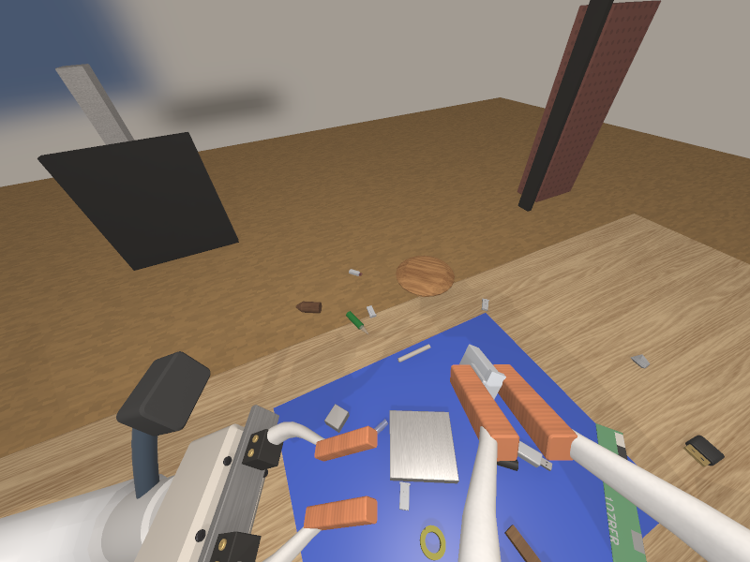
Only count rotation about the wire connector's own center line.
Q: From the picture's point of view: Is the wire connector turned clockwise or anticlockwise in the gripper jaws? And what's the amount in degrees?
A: Clockwise, 21.6°
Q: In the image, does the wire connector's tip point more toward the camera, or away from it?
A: Away
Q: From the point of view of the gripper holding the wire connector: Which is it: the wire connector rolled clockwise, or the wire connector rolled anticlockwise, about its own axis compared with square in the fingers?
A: Clockwise
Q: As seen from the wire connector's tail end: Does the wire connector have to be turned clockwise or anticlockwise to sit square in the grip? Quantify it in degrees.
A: Anticlockwise, 21.6°
